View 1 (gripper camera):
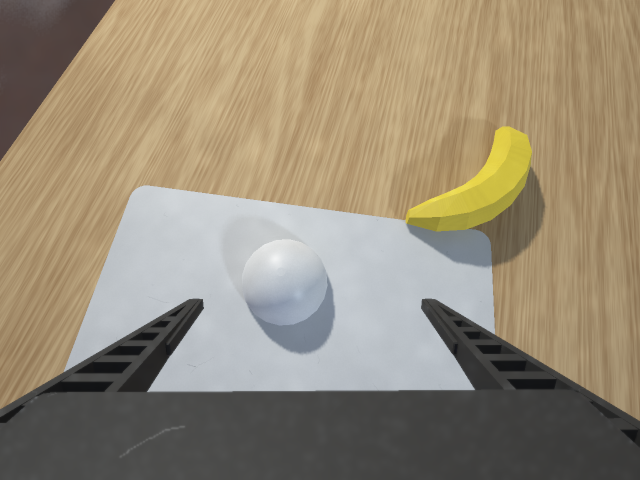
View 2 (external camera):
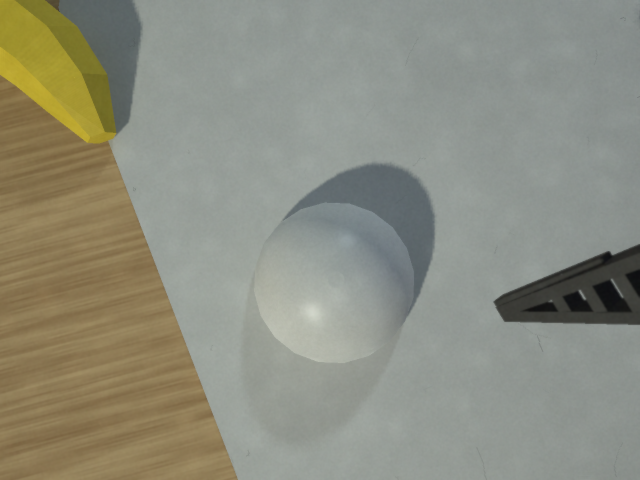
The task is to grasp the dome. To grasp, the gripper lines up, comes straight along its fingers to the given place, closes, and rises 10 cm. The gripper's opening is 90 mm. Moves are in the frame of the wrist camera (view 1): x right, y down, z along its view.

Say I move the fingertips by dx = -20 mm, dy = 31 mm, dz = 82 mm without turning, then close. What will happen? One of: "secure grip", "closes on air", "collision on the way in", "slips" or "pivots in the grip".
closes on air

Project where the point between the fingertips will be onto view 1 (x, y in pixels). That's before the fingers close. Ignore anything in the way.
(286, 325)

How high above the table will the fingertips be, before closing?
9 mm

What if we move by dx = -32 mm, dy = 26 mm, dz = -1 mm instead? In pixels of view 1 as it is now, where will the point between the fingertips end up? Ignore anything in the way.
(234, 366)

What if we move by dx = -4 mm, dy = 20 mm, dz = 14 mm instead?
(304, 340)
